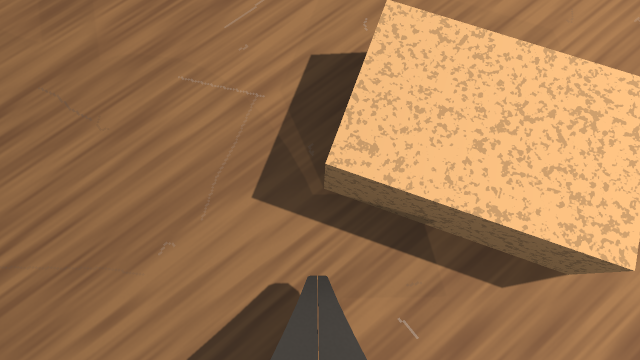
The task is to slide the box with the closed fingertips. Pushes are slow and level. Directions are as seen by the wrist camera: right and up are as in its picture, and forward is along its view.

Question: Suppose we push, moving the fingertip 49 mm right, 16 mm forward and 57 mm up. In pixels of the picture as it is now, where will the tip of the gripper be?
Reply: [469, 92]

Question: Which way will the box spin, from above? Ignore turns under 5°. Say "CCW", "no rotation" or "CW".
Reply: CW

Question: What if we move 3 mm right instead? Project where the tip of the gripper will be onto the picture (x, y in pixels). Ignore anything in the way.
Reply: [327, 281]

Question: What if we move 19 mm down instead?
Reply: [317, 348]

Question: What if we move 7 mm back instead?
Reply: [317, 287]

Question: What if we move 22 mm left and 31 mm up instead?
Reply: [240, 172]

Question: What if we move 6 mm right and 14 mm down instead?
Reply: [338, 329]

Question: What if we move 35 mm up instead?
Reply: [317, 158]
